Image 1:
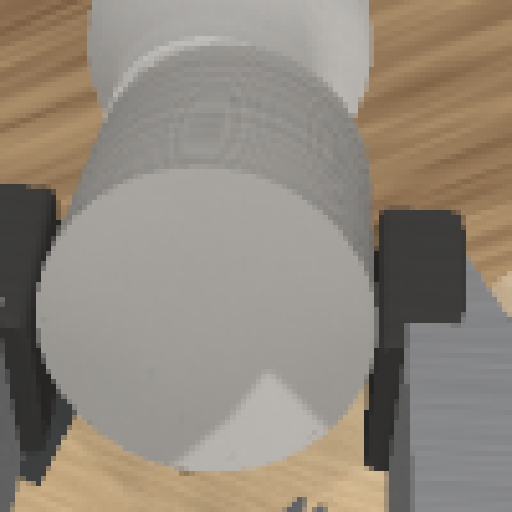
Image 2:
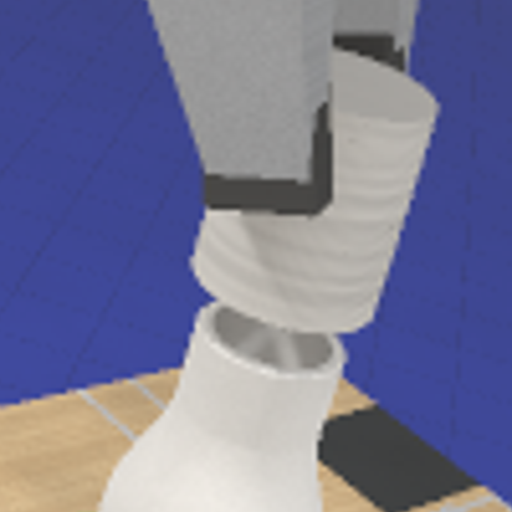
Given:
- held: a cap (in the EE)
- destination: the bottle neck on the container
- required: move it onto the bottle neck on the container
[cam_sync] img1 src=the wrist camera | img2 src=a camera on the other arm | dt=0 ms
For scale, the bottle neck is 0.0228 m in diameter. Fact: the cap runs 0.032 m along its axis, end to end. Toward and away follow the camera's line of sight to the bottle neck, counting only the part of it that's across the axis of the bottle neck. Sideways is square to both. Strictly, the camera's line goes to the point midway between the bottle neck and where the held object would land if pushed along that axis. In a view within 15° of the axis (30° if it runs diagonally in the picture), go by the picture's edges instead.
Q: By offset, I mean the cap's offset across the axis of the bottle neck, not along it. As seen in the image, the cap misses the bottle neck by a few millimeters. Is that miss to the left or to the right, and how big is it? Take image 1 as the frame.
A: To the right, 3 mm
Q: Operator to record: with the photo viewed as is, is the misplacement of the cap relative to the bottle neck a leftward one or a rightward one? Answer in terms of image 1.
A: Rightward
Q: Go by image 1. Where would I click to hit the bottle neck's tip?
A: (211,147)
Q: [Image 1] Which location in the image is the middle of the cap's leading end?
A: (232,180)
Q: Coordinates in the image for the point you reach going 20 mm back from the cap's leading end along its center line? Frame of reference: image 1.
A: (217,266)
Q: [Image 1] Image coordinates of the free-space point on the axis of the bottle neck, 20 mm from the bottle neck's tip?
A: (196,223)
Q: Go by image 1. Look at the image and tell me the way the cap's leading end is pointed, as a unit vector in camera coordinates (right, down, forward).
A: [0.01, -0.54, 0.84]
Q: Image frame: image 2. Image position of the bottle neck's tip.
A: (272,335)
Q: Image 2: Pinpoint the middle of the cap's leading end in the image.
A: (283,286)
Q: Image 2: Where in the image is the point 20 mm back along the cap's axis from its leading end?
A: (320,159)
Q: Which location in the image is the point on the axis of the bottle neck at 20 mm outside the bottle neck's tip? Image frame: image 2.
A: (308,213)
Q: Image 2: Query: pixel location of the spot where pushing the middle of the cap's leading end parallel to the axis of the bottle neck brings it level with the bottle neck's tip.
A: (266,341)
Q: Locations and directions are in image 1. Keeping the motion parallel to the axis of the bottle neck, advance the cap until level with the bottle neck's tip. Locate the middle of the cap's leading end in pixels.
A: (237,148)
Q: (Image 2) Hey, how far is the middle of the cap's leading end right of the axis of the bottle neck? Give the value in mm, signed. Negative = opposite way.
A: -1
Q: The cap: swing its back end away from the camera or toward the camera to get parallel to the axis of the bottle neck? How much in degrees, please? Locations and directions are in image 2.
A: 0 deg
